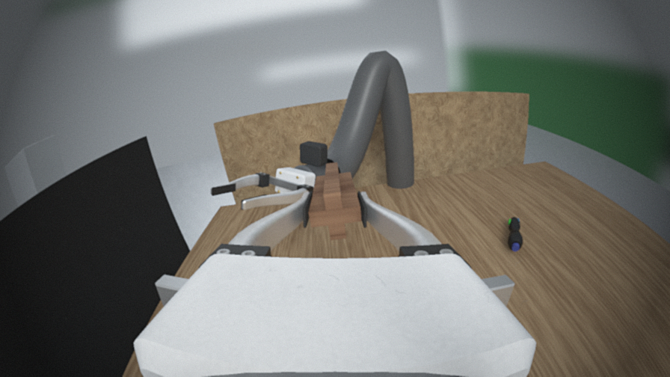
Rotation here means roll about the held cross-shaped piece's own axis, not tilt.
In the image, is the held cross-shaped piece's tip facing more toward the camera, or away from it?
away

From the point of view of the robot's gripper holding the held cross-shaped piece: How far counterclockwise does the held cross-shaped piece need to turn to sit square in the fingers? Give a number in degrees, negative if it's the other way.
-7
